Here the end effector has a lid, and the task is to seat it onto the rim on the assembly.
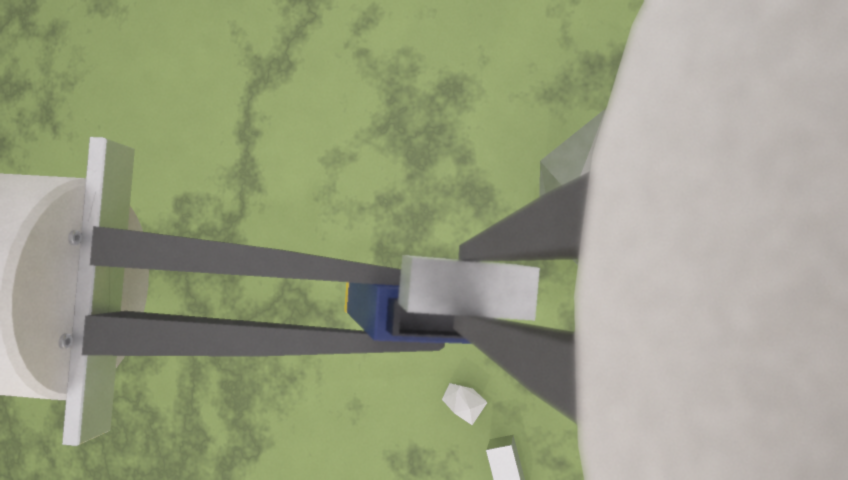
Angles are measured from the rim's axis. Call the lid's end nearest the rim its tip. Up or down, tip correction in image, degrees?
Down 3°
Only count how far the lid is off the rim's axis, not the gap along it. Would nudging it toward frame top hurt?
Yes
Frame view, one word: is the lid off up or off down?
up
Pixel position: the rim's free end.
[444, 320]
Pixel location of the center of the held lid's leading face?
[457, 283]
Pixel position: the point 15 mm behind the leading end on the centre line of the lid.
[470, 288]
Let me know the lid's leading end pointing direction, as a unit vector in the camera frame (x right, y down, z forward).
[-0.17, 0.00, 0.99]
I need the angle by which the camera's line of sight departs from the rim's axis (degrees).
16°
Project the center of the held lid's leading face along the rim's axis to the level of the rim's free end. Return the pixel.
[455, 283]
